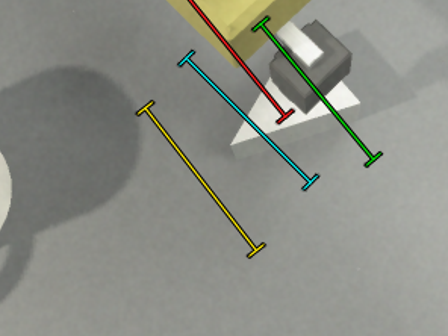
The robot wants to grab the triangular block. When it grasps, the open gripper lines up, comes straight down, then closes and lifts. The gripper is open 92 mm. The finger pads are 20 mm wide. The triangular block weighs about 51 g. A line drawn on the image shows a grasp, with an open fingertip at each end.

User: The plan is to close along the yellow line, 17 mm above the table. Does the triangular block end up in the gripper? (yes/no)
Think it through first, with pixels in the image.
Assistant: Open fingertips: [145, 108] and [256, 250]
Way in: clear.
Between the pads: nothing. They close 11 mm to the side of it.
Answer: no
